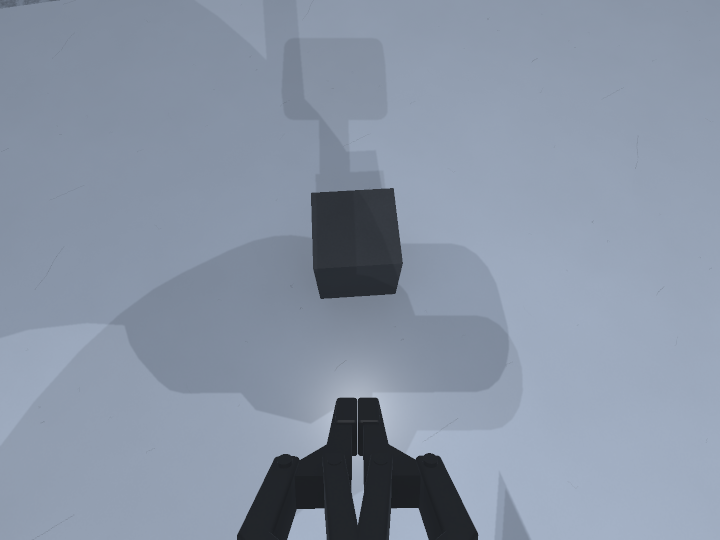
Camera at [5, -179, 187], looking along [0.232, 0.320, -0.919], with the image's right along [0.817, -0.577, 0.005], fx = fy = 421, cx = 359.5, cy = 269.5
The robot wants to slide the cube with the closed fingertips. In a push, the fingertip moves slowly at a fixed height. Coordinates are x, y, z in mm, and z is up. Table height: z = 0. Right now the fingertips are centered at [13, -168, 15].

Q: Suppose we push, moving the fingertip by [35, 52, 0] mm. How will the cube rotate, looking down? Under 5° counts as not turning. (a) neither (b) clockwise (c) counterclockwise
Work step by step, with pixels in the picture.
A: The push goes from [357, 414] to [355, 266].
In the picture, it goes mostly up.
The center of mass is at [355, 246].
The push's line passes through the center of mass.
Pushing up, through the center of mass, slides it with almost no turn.
Answer: a
